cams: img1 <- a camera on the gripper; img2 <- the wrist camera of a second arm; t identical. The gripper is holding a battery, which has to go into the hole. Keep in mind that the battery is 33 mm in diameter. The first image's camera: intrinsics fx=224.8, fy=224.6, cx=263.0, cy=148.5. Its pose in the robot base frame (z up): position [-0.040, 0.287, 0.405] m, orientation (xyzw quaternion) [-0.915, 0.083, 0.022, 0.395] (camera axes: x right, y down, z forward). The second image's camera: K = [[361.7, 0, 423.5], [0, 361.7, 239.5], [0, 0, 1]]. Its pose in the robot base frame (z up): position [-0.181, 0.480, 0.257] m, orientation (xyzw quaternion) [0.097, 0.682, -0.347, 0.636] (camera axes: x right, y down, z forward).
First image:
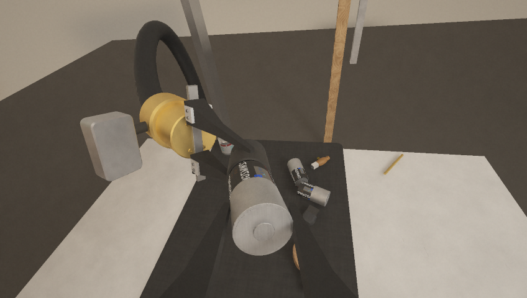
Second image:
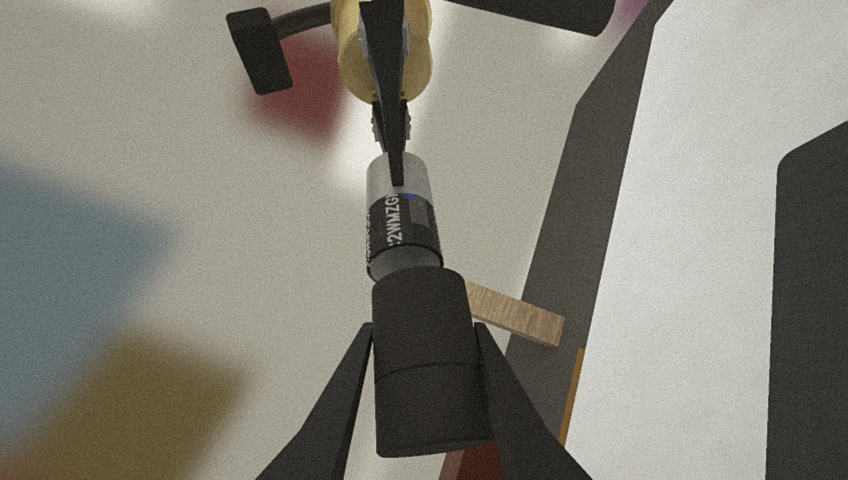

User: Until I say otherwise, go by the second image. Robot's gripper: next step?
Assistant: Tilt the battery's rear end 5.8 degrees nearer to the camera, pivoting on its leading end. Move the battery 4.5 mm to the right. Then slide it straight in.
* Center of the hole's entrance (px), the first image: (249, 179)
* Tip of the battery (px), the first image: (249, 180)
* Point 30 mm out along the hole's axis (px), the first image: (250, 197)
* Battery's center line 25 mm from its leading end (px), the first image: (254, 196)
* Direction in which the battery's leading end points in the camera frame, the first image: [-0.18, -0.31, 0.93]
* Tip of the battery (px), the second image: (405, 268)
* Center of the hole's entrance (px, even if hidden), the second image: (418, 290)
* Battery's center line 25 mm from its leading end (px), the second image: (401, 225)
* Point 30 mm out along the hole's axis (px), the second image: (412, 231)
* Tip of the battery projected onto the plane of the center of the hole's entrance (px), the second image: (407, 291)
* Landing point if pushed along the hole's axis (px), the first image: (249, 174)
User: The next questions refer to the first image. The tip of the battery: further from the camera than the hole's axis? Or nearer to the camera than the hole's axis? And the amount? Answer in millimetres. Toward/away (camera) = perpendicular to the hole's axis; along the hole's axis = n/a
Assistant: 4.5 mm nearer
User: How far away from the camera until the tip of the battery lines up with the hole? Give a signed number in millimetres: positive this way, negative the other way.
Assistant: 4.5
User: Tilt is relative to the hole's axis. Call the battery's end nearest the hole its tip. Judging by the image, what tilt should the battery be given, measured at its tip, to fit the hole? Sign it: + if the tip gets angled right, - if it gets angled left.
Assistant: 5.8°
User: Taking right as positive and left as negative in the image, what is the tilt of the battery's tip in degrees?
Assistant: -5.8°
